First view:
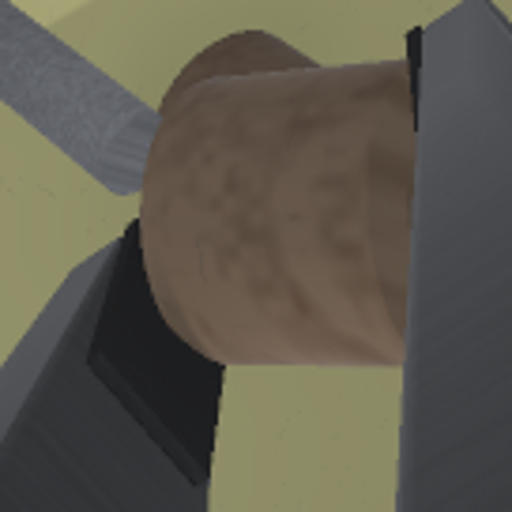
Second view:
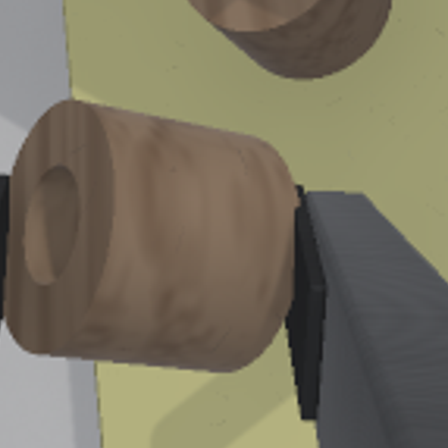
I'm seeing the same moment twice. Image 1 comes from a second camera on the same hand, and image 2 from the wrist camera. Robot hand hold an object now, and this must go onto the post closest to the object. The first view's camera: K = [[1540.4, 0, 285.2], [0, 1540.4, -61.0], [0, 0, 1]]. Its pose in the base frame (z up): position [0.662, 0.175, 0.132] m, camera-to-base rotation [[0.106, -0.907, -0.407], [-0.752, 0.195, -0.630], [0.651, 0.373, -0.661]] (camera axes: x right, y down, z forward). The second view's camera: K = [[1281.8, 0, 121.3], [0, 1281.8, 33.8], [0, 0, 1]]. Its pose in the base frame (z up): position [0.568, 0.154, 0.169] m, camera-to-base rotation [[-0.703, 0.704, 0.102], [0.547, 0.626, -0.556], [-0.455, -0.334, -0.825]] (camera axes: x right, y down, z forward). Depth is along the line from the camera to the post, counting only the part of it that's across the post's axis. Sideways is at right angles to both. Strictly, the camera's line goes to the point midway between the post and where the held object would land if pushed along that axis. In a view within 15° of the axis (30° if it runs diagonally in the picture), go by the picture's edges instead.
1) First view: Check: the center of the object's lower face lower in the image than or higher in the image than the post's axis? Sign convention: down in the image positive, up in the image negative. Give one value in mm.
-0.2
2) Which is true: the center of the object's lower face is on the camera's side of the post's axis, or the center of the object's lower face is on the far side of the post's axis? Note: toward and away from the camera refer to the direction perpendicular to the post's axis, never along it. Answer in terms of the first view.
camera's side
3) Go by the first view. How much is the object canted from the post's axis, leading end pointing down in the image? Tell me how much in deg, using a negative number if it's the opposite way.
32
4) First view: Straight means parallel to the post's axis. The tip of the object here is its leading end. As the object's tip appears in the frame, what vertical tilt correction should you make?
Tip tilted up
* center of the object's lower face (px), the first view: (222,219)
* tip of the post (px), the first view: (138,155)
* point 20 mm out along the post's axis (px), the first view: (282,269)
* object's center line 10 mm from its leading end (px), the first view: (326,214)
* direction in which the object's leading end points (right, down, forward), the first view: [-0.85, 0.13, 0.51]
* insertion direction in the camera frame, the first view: [-0.65, -0.37, 0.66]
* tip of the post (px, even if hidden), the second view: (284,253)
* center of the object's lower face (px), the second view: (231,251)
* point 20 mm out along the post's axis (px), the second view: (211,212)
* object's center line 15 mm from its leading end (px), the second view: (98,231)
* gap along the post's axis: 14.0 mm
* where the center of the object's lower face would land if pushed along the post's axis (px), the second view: (281,277)
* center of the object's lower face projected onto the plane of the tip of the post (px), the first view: (124,141)
